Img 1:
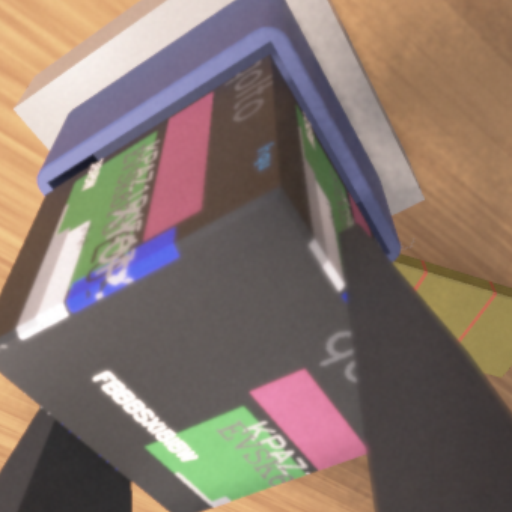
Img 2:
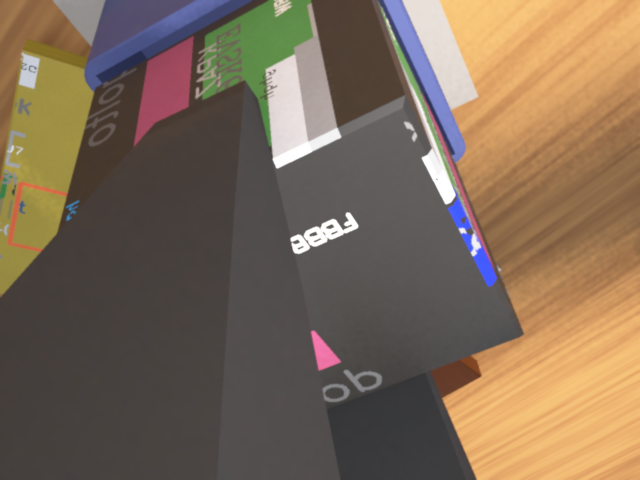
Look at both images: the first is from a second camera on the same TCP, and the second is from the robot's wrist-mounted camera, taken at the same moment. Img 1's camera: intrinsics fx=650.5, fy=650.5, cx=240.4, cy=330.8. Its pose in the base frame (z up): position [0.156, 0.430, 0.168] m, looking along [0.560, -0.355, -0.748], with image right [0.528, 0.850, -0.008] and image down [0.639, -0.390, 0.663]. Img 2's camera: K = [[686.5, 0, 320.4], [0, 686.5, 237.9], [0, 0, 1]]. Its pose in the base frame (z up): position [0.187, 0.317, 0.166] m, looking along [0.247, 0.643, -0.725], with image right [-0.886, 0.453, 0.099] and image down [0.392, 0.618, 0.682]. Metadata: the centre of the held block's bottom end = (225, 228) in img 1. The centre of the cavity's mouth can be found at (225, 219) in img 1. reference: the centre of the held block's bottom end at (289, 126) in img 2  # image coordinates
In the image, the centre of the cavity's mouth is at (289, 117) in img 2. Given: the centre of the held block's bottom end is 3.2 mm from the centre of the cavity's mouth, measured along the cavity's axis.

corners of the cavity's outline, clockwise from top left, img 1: (46, 182), (270, 40), (391, 253), (193, 345)
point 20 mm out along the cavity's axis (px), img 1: (222, 276)
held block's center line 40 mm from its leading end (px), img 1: (218, 363)
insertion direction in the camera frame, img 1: [0.01, -0.66, 0.75]
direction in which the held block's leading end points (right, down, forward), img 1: [0.01, -0.66, 0.75]
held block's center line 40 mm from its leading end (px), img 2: (306, 273)
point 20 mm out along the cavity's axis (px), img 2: (296, 180)
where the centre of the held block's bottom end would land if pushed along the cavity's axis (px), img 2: (288, 117)
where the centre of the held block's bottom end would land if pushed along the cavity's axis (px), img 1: (225, 220)
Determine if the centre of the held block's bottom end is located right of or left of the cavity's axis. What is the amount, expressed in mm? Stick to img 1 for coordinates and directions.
0.0 mm
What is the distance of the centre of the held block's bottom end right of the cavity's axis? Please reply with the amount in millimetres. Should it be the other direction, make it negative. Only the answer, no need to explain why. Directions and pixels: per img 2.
-0.2
